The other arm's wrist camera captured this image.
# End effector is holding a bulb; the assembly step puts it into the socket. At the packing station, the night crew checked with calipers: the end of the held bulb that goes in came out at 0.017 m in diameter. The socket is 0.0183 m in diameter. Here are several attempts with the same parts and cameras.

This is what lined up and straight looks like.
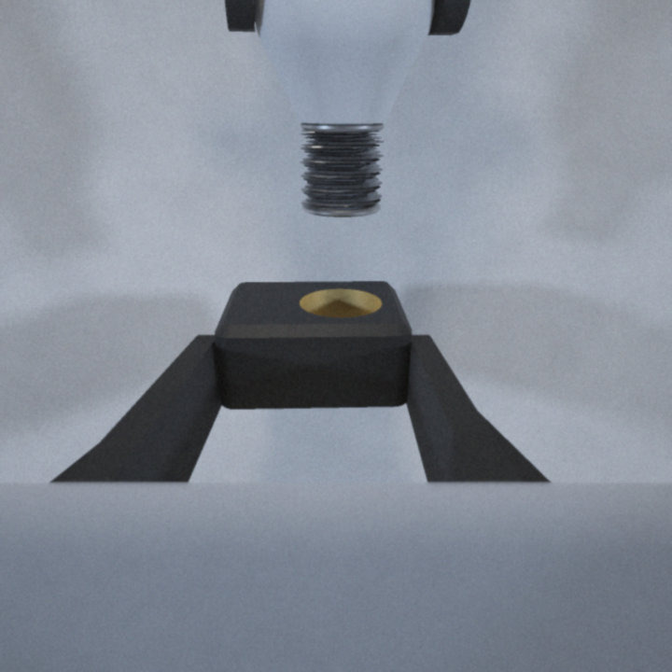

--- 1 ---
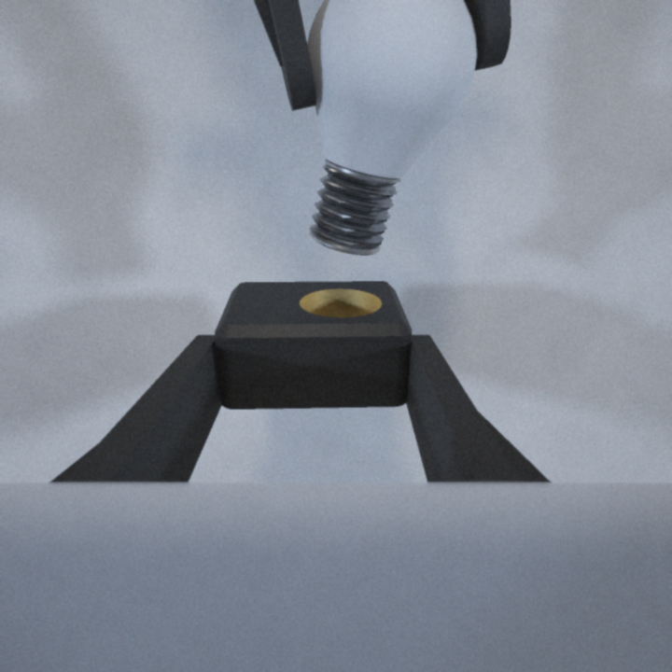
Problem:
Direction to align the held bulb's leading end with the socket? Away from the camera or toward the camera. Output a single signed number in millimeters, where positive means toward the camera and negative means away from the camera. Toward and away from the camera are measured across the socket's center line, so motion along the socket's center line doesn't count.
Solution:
5.8
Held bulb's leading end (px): (344, 242)
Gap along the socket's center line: 12.2 mm

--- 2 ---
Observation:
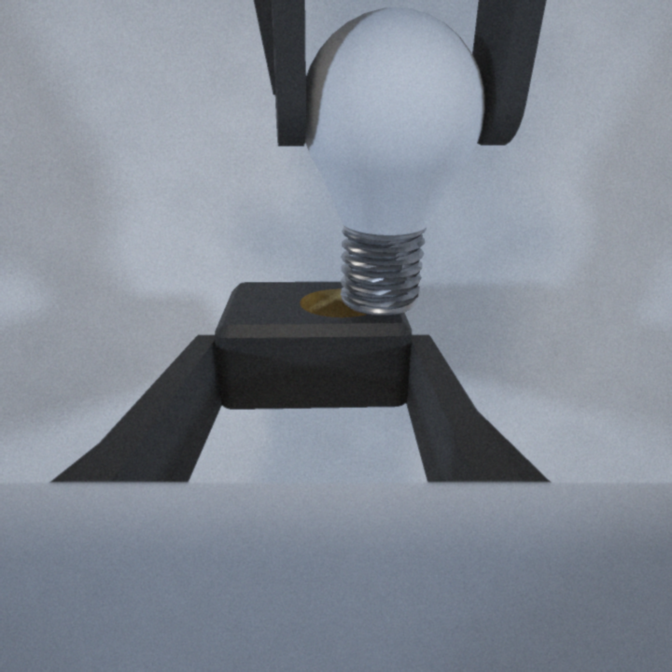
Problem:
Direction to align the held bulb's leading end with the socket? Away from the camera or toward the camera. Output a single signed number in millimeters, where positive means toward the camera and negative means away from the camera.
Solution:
-4.4
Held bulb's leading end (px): (379, 299)
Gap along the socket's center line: 2.5 mm

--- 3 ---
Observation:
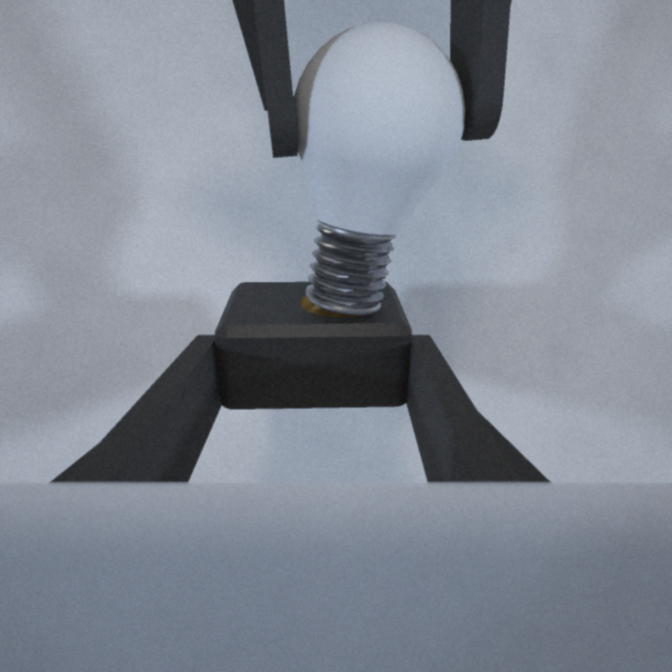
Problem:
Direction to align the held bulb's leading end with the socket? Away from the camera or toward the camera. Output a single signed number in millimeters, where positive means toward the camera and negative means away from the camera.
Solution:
-3.7
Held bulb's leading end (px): (343, 301)
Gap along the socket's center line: 1.5 mm

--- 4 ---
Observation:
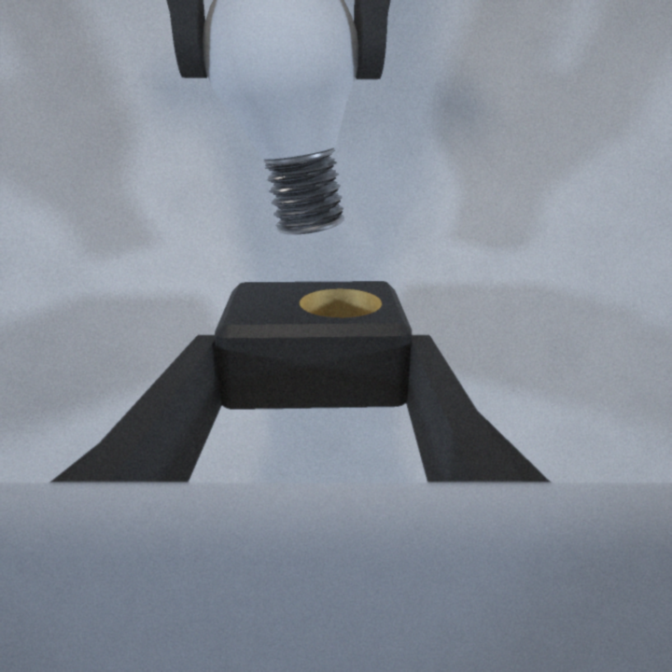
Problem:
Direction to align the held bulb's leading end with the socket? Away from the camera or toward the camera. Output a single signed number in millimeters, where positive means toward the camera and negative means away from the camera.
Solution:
15.8
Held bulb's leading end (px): (311, 225)
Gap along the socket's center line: 13.8 mm

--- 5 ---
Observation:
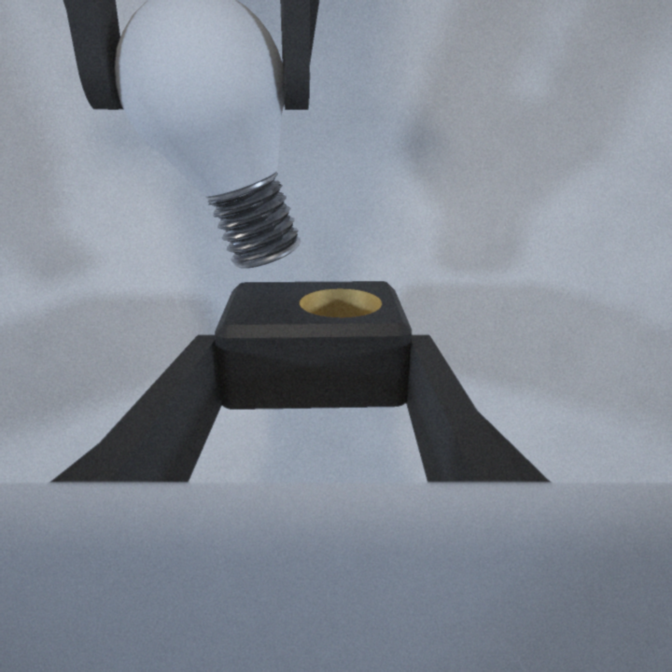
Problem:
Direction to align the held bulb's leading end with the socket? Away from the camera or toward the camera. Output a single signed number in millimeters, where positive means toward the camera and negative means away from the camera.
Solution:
8.8
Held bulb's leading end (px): (267, 253)
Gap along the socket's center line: 9.0 mm

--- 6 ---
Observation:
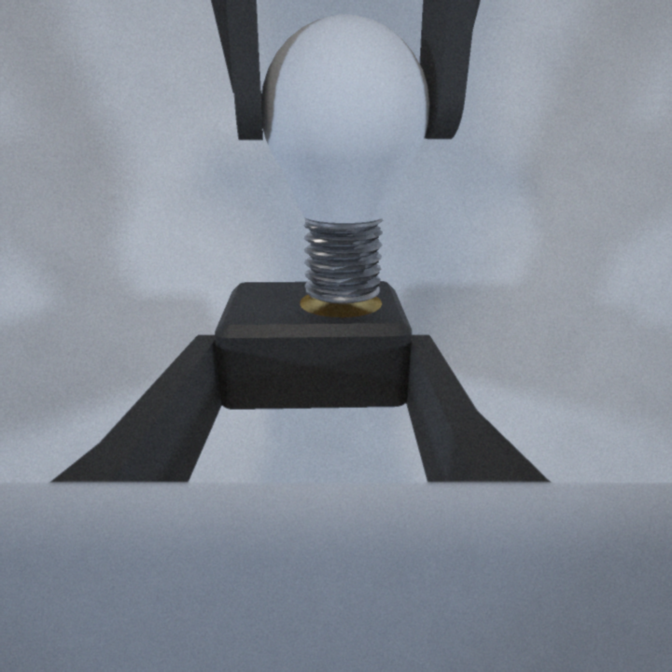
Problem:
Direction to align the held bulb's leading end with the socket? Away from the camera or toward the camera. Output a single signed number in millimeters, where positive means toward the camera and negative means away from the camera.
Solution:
0.3
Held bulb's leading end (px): (342, 291)
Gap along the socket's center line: 2.4 mm

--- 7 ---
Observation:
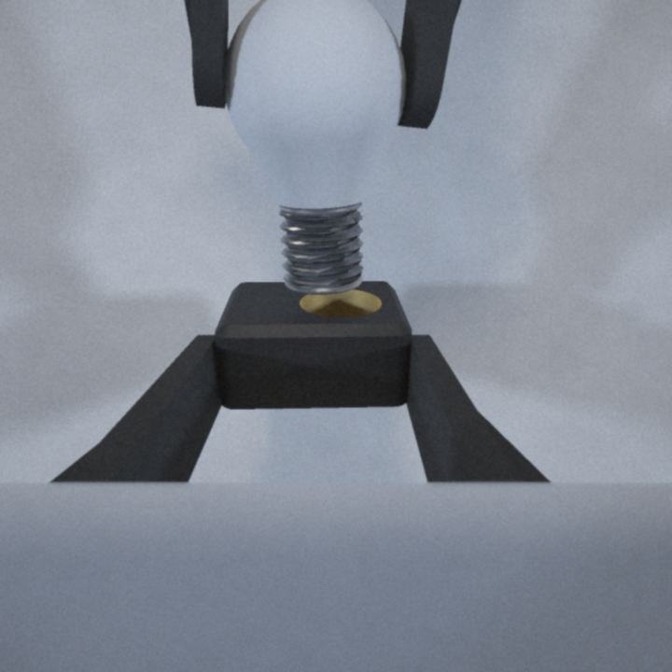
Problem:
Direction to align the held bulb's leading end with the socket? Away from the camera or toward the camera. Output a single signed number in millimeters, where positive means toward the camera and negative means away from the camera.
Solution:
-5.3
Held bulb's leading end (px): (323, 282)
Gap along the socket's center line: 6.4 mm
